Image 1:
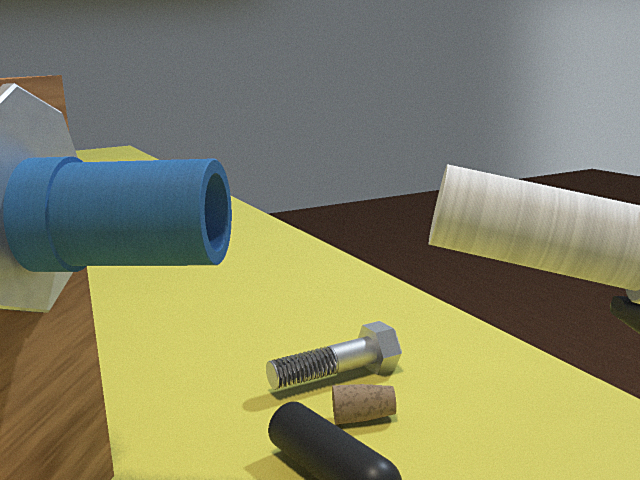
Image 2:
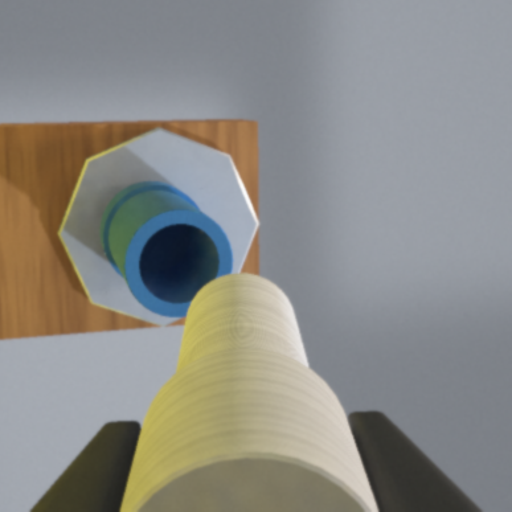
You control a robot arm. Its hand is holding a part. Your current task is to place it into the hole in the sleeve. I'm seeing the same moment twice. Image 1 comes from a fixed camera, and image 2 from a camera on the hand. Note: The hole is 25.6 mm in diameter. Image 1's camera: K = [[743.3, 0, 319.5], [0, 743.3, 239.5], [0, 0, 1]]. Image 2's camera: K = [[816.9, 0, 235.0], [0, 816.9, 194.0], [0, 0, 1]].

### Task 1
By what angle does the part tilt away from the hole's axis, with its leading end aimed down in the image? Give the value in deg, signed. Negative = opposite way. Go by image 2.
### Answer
-1
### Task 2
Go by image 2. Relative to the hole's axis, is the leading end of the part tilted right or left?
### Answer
Right
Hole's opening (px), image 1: (217, 212)
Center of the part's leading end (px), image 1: (437, 204)
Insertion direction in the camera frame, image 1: [-0.99, 0.01, 0.17]
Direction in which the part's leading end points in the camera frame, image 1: [-0.97, -0.22, 0.10]
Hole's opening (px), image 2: (179, 263)
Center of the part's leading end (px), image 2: (240, 326)
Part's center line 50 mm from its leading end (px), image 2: (243, 413)
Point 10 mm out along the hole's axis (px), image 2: (185, 270)
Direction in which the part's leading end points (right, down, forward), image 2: [-0.01, -0.13, 0.99]
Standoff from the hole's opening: 71.2 mm
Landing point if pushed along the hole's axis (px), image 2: (183, 264)
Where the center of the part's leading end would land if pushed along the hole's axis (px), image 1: (216, 208)
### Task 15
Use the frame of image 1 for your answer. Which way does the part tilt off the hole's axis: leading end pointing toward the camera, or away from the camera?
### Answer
Toward
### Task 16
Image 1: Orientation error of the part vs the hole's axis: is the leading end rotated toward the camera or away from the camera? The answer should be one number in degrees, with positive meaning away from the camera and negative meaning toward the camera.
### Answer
-3
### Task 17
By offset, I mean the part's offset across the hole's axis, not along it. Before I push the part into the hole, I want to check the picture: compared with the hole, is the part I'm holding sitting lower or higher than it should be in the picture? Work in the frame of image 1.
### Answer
higher
